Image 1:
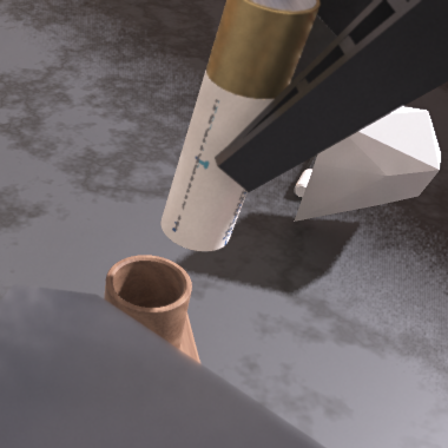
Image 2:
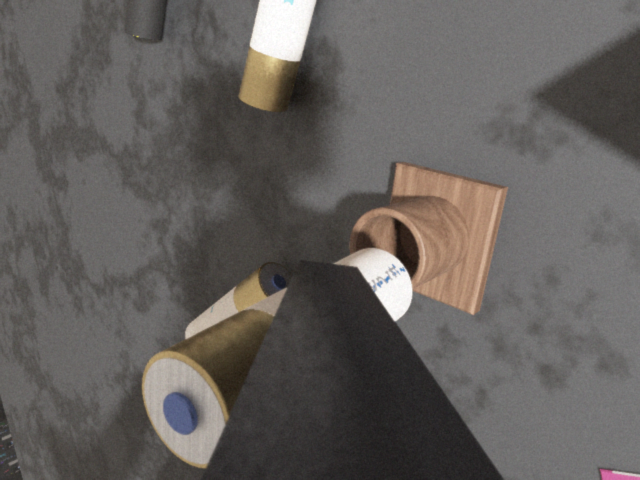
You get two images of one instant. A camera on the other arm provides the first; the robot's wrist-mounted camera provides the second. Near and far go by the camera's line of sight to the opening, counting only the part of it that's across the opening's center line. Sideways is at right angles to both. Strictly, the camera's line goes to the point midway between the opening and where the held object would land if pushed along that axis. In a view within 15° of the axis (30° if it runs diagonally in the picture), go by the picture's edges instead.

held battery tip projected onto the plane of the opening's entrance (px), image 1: (184,282)
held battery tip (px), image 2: (376,285)
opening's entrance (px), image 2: (384,252)
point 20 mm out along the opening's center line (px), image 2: (346,267)
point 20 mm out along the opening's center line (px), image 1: (155,232)
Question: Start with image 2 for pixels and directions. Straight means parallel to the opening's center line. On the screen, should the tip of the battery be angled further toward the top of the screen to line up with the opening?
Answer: No
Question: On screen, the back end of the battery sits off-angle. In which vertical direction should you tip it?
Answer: Up
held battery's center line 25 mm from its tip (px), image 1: (219,158)
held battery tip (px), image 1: (194,229)
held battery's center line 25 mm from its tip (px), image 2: (327,317)
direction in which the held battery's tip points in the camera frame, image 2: [0.54, -0.23, 0.81]
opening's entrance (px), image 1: (148,281)
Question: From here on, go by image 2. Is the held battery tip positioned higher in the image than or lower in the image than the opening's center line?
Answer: lower
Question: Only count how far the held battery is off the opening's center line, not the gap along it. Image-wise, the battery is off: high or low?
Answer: Low
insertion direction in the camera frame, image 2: [0.64, -0.19, 0.75]
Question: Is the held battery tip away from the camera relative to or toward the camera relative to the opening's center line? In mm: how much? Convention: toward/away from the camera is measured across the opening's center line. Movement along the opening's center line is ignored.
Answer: 8.5 mm toward
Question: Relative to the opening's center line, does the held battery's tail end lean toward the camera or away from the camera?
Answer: toward
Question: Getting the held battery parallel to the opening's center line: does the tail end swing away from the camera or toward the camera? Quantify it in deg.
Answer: 5 deg away
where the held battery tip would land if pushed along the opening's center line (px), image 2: (416,267)
